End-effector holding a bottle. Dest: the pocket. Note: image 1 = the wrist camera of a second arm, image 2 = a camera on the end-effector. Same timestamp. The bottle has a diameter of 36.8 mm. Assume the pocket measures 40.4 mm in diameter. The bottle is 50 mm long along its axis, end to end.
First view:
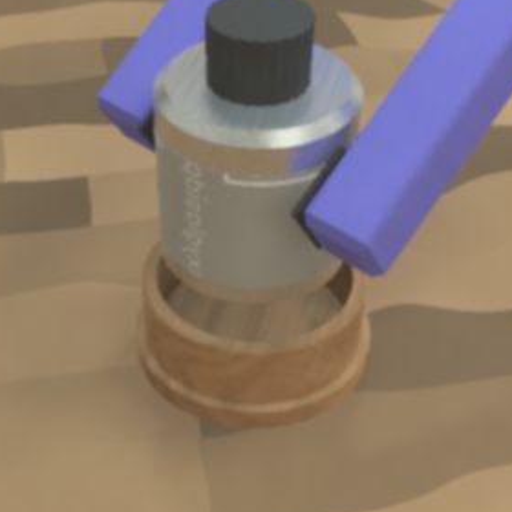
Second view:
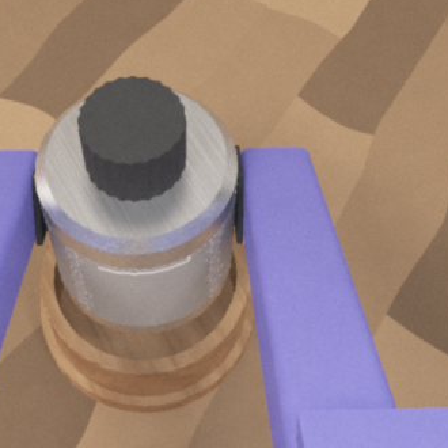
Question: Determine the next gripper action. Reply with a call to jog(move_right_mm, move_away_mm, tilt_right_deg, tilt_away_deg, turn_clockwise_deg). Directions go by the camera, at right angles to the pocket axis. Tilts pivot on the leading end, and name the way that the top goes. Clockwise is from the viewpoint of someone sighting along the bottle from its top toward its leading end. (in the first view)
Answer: jog(0.5, 0.1, 0, 1, 0)
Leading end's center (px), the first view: (252, 249)
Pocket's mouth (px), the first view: (254, 273)
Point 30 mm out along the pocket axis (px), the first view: (259, 149)
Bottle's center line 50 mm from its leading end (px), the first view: (260, 17)
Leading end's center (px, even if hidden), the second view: (145, 256)
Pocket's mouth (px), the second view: (145, 271)
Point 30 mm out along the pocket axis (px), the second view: (139, 203)
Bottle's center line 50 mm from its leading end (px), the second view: (131, 120)
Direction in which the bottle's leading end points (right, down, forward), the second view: [0.01, 0.58, 0.81]
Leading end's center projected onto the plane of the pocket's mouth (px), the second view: (146, 269)
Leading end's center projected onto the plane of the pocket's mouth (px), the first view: (252, 274)
